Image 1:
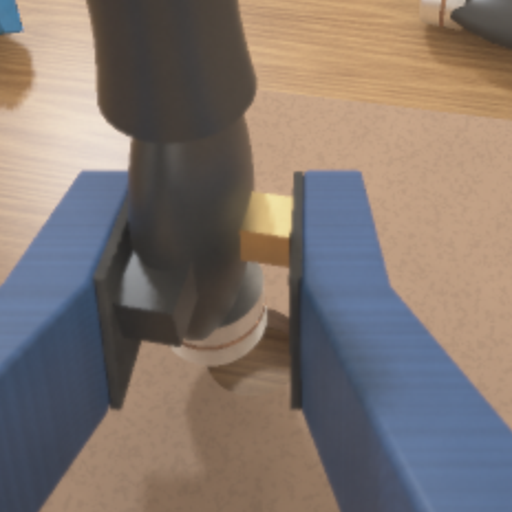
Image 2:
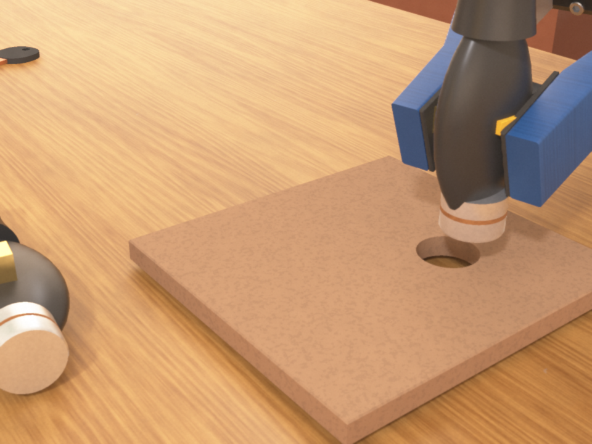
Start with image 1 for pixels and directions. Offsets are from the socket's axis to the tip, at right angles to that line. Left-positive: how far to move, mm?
-6 mm
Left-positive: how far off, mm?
6 mm
